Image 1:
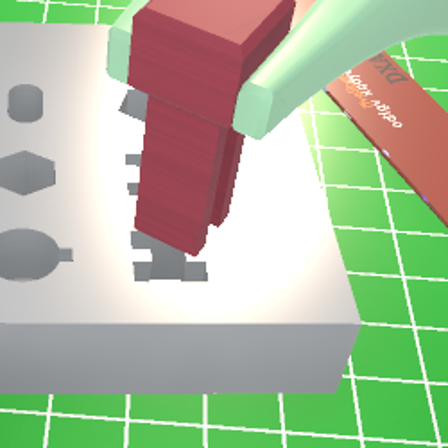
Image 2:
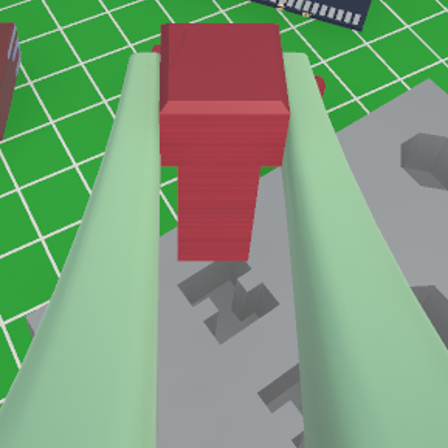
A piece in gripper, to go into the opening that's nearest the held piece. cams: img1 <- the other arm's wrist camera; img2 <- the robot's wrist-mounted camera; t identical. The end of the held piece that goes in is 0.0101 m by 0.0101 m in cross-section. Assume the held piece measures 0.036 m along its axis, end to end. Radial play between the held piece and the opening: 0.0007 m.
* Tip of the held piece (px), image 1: (181, 223)
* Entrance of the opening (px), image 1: (168, 255)
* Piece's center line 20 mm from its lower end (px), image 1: (199, 113)
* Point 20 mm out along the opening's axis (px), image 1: (182, 155)
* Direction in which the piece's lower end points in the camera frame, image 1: [-0.06, 0.64, 0.76]
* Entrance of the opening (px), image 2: (228, 294)
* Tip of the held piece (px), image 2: (211, 231)
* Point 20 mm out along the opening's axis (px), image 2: (239, 230)
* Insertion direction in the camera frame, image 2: [-0.03, 0.65, 0.76]
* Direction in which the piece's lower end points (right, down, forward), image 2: [0.00, 0.67, 0.74]
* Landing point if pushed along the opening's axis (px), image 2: (207, 268)
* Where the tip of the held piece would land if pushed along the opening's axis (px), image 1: (172, 280)
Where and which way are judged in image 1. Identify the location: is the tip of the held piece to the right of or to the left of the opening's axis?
Right
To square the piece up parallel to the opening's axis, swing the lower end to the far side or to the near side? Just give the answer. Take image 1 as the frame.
Near side
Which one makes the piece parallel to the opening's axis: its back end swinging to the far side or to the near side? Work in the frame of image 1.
Far side
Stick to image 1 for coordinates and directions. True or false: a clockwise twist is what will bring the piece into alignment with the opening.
False
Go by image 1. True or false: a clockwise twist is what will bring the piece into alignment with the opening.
False
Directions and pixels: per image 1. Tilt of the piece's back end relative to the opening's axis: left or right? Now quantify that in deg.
0°
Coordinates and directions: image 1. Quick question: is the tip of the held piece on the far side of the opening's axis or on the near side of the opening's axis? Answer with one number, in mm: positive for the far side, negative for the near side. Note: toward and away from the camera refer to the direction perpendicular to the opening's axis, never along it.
-5
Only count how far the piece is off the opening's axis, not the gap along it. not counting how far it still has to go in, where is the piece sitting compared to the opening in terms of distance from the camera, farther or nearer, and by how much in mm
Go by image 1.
nearer, 5 mm
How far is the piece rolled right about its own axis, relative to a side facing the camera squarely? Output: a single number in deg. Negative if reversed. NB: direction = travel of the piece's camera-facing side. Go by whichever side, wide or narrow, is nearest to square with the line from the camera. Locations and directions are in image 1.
-22
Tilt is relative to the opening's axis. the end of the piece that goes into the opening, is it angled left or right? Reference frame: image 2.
right
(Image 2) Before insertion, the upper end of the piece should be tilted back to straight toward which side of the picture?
Right
